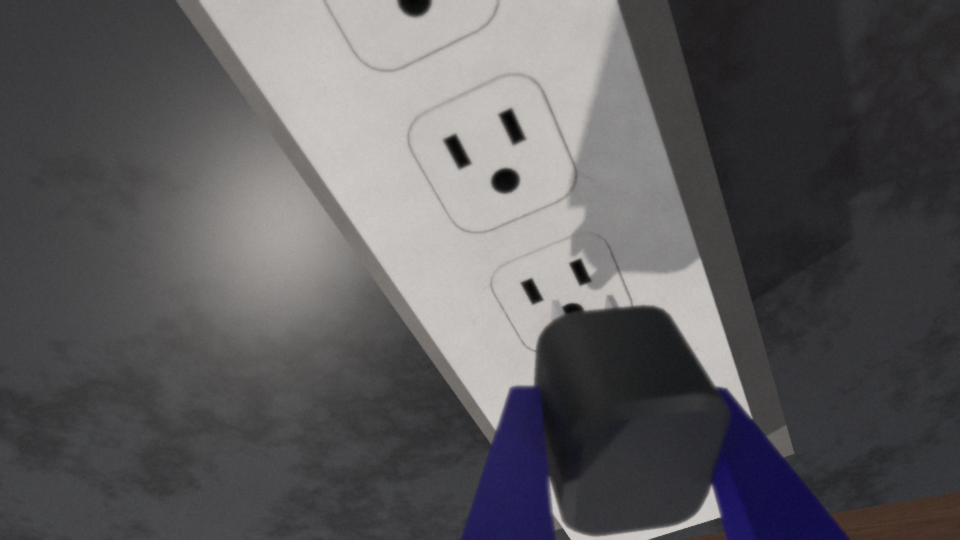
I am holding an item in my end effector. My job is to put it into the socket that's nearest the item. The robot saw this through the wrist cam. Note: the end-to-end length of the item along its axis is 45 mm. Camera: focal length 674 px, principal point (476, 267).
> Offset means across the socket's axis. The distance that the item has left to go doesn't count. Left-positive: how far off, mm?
-1.9 mm
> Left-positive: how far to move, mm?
1.9 mm
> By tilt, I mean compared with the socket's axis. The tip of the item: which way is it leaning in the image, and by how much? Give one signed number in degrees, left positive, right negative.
5°
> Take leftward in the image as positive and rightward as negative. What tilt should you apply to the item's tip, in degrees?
-5°
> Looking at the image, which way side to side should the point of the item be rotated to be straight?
Right
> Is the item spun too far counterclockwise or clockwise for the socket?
Clockwise
